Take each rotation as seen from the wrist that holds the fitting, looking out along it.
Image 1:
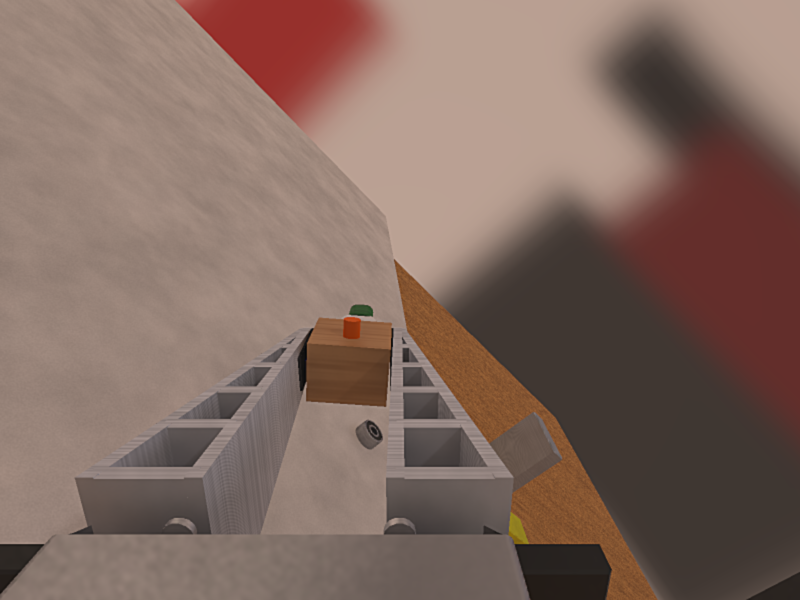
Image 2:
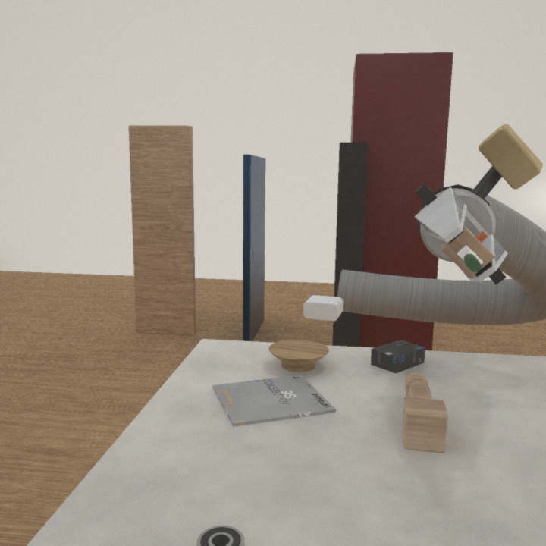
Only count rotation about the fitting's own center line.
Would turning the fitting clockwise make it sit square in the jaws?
No

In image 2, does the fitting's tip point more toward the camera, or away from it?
Toward
